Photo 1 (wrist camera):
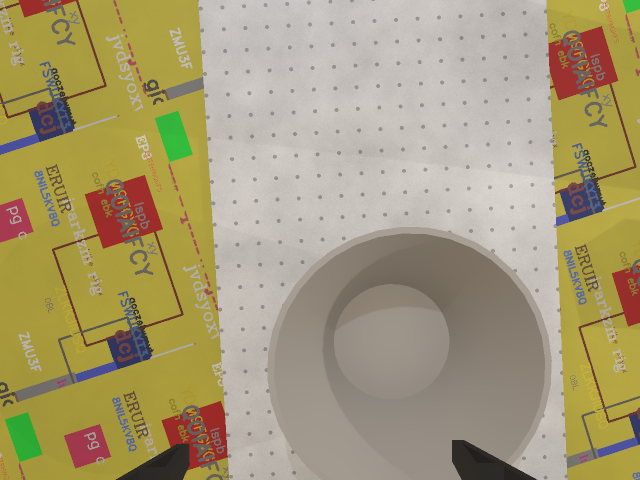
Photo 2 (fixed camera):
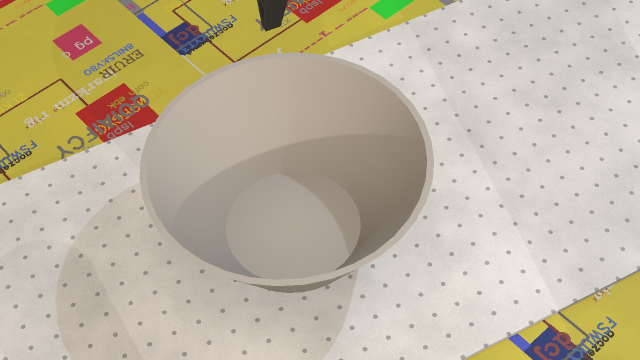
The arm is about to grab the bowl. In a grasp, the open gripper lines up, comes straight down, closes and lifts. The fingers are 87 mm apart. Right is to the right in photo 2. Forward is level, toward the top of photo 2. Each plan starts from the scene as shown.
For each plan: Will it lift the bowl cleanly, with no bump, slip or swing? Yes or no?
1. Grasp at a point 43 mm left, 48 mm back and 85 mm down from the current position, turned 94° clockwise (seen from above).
No
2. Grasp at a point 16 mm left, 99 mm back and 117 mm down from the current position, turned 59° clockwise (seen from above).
No
